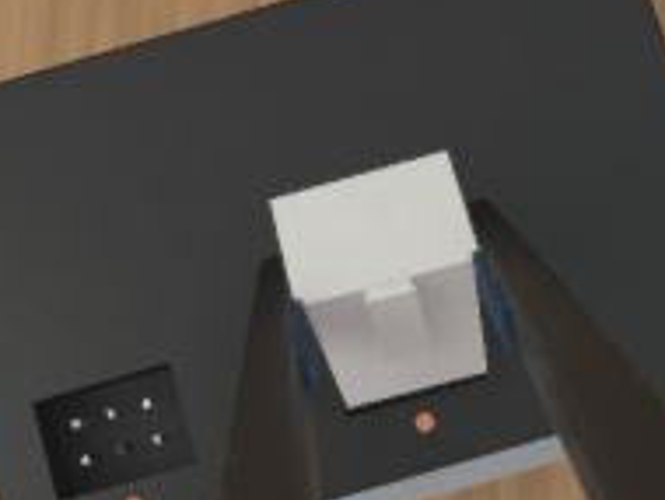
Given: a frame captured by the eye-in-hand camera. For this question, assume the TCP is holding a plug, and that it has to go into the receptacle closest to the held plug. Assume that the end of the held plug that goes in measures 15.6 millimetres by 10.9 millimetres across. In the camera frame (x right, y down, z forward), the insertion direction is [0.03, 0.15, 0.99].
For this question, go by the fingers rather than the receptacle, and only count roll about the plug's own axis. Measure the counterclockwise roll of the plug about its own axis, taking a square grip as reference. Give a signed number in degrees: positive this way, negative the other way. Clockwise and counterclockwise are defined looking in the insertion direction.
0
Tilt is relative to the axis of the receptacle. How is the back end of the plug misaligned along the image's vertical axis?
Tilted up
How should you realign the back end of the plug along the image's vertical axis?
Tilt it down
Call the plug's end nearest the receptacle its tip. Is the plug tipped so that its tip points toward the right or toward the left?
Its tip points toward the right.
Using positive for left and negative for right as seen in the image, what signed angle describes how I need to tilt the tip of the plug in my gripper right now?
10°
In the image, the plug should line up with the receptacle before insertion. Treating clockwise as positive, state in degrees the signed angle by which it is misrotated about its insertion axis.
+3°
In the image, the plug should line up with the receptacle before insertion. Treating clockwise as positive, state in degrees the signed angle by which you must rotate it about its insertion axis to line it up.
-3°
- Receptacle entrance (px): (401, 348)
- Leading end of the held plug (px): (405, 345)
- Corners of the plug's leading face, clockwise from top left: (326, 320), (460, 284), (487, 372), (348, 409)
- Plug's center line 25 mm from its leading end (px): (378, 250)
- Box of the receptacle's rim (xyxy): [317, 278, 486, 418]
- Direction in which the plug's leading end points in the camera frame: [0.21, 0.45, 0.87]
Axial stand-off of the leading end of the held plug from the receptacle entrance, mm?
Can't tell exactly when looking along the axis: about 0 to 15 mm. A look from the side would help.
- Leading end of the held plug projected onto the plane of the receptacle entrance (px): (402, 346)
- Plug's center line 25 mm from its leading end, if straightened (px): (430, 332)
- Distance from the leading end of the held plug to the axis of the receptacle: 0.2 mm
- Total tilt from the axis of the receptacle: 21 deg
